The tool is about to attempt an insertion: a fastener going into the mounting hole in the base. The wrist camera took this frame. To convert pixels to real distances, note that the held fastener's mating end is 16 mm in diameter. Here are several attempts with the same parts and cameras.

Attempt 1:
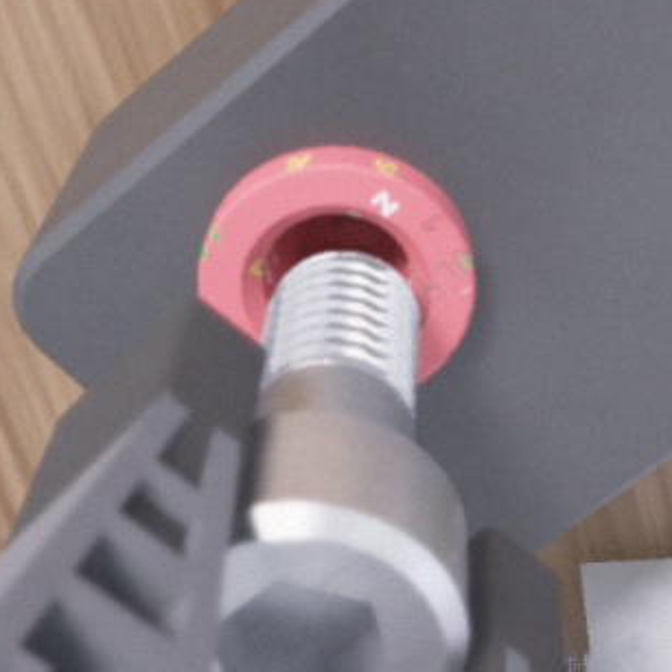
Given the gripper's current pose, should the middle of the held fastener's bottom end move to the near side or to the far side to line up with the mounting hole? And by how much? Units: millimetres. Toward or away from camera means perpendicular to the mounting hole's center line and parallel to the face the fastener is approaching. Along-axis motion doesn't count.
2 mm to the near side

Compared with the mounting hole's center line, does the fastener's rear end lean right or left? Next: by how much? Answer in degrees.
0°

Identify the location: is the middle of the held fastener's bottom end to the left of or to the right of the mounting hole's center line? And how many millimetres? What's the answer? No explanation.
1 mm right

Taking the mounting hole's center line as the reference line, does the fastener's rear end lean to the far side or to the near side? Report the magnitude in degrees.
0°

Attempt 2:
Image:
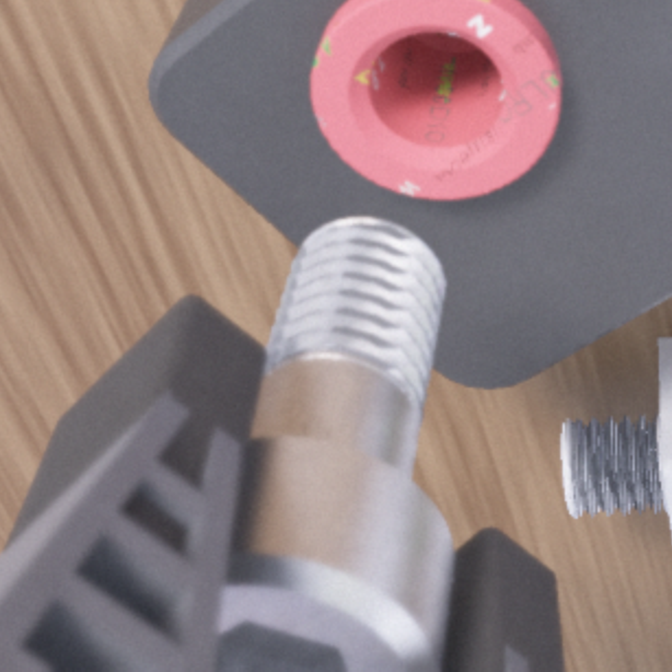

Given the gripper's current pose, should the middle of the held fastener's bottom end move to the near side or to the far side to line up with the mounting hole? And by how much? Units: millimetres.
5 mm to the near side

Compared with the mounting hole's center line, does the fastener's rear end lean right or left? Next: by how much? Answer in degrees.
0°

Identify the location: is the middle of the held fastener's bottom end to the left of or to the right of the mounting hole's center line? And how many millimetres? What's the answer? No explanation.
3 mm left

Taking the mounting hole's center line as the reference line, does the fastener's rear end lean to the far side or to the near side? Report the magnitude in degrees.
0°

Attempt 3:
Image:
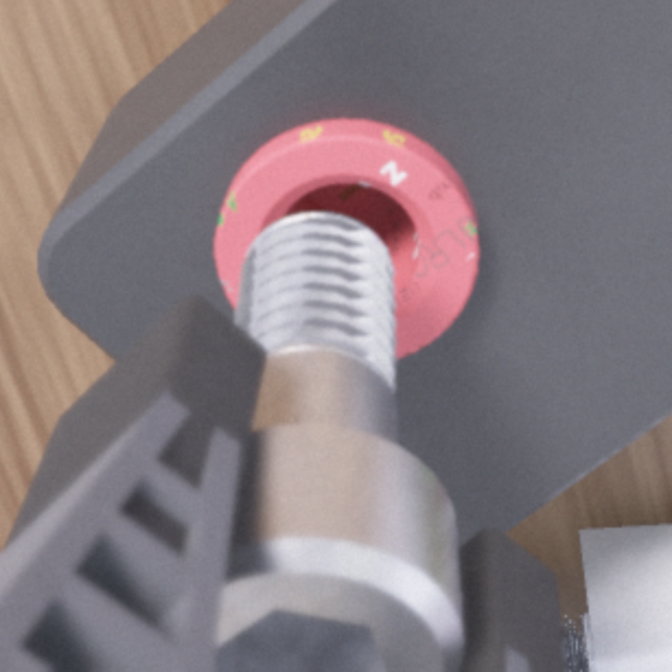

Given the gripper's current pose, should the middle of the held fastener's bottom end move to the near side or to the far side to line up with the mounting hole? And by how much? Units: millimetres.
4 mm to the far side

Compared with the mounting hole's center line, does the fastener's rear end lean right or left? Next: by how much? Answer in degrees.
4° right

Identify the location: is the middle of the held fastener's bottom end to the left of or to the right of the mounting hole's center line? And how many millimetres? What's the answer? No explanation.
3 mm left

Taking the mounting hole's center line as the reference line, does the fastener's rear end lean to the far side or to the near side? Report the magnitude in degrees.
8° to the far side
